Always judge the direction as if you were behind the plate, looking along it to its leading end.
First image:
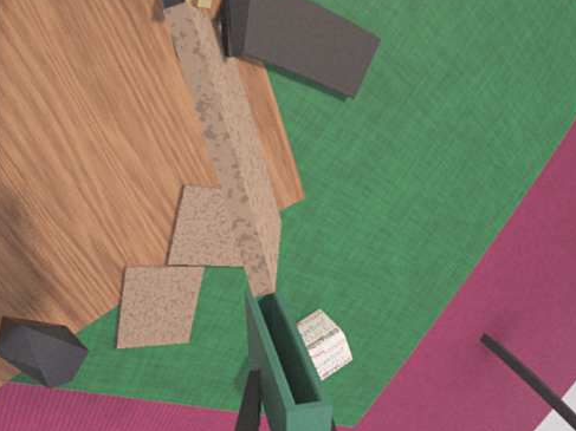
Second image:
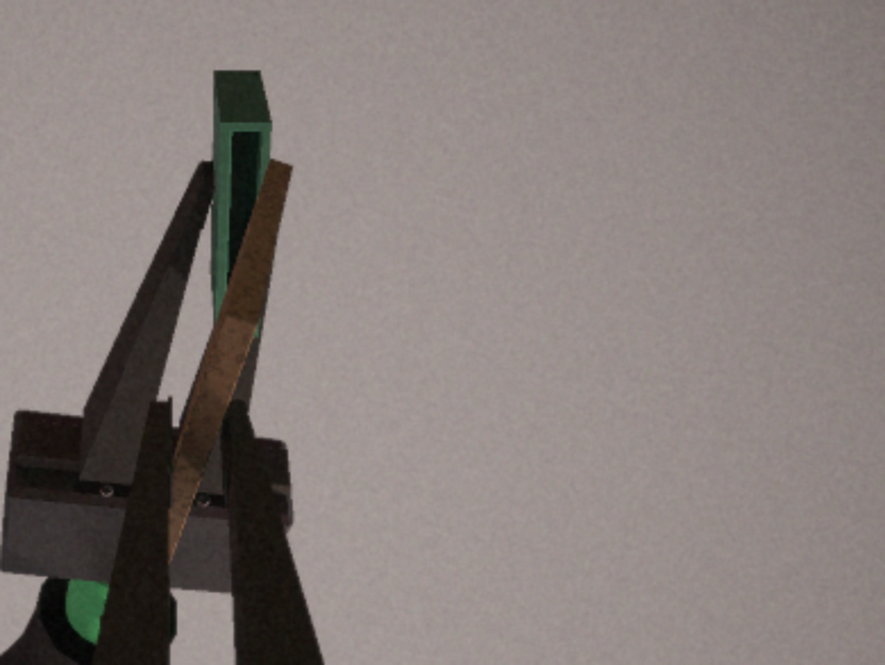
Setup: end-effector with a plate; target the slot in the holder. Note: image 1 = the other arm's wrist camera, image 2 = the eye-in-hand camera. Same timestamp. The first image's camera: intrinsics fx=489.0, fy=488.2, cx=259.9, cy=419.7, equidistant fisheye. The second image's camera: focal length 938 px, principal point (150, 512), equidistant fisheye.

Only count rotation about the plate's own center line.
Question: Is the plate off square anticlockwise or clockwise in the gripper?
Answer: clockwise
